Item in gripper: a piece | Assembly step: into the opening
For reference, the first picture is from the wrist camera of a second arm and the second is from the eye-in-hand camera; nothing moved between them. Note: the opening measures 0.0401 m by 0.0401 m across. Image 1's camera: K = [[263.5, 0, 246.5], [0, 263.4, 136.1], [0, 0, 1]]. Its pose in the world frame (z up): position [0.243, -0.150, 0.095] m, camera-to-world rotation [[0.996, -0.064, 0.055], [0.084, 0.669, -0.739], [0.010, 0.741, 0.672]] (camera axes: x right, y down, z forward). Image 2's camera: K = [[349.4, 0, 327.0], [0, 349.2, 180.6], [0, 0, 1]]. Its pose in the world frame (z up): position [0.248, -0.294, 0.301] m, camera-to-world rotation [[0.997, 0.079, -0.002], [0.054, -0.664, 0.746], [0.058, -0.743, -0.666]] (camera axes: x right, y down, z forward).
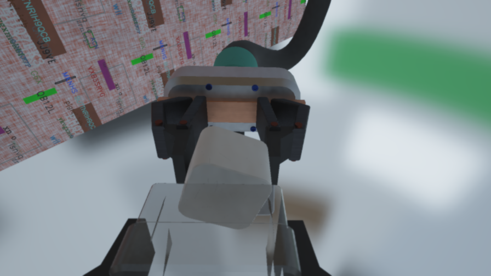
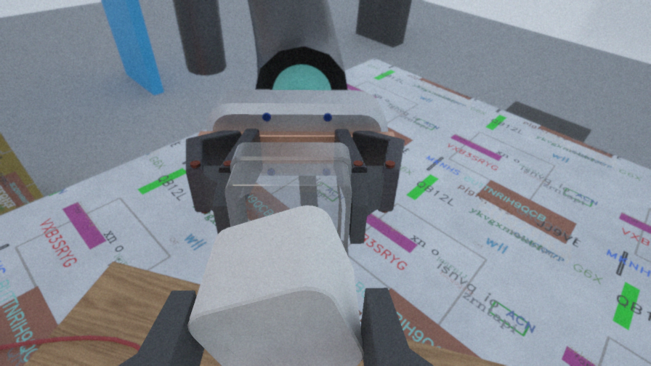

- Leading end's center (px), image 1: (223, 200)
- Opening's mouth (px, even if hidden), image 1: (218, 226)
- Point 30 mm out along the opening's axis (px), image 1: (223, 175)
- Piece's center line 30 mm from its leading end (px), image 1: (227, 160)
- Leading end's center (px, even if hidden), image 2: (287, 257)
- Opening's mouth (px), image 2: (290, 233)
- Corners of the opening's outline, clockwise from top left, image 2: (233, 192), (343, 192), (339, 268), (245, 269)
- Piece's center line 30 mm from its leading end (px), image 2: (280, 341)
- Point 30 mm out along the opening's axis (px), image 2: (285, 295)
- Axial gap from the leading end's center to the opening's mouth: 20.6 mm
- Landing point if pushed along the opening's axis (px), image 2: (290, 218)
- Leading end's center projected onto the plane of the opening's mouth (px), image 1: (220, 237)
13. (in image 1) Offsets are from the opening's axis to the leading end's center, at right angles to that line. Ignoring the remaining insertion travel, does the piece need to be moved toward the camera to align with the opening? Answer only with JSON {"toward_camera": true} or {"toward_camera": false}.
{"toward_camera": true}
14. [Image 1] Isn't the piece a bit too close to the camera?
No
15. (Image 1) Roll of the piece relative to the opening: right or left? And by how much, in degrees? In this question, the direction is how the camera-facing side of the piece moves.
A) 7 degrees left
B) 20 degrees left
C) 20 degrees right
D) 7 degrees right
C
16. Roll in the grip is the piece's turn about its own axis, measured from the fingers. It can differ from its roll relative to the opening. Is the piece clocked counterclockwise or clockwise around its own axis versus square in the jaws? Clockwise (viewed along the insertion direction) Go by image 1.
Counterclockwise
